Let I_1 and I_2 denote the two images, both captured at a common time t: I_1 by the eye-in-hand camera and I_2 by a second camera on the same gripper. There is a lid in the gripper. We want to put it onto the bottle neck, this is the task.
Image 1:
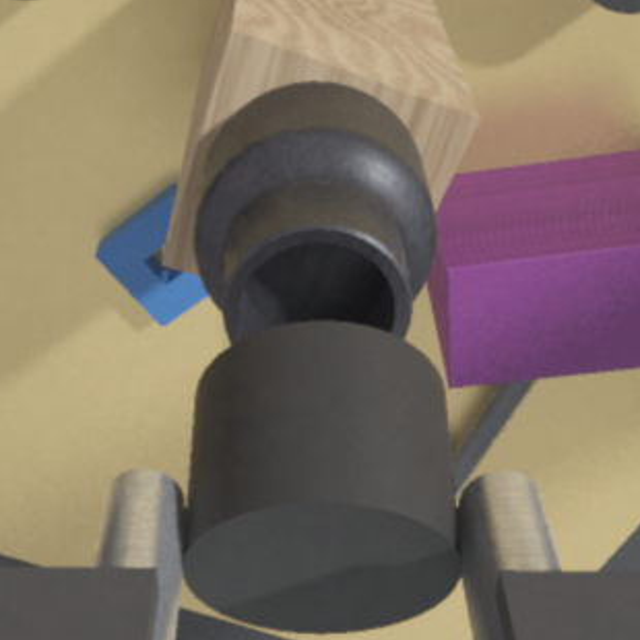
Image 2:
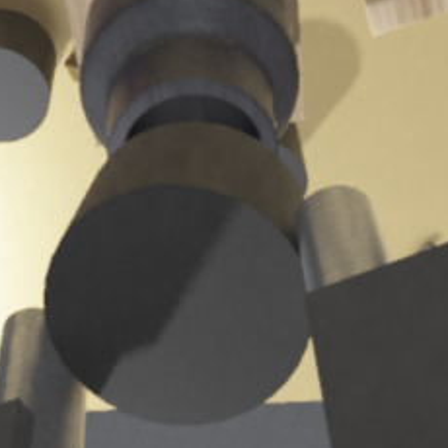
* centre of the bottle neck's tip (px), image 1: (317, 314)
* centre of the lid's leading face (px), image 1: (319, 404)
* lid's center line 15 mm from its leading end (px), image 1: (320, 500)
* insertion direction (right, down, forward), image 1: [0.03, -0.65, 0.76]
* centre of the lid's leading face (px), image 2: (194, 230)
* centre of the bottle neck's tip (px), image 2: (192, 156)
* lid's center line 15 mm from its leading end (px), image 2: (183, 274)
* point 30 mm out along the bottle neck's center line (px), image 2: (198, 276)
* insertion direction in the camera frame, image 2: [0.03, -0.65, 0.76]
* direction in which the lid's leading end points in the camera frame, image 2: [0.16, -0.43, 0.89]
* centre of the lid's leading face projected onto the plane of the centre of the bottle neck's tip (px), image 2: (190, 150)
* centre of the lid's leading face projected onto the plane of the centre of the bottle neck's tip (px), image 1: (315, 321)
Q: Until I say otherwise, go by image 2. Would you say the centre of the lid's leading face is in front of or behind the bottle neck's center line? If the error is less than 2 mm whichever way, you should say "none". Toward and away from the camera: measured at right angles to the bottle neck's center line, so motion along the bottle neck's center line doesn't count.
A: none
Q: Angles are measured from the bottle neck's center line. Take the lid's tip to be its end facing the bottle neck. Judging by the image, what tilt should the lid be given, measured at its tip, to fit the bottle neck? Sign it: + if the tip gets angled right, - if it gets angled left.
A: -6.3°
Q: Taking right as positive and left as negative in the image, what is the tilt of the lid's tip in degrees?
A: 6.3°
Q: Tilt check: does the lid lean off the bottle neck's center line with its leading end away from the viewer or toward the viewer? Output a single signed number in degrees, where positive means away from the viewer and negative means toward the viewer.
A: 15.7
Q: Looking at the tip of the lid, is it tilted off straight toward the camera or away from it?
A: Away
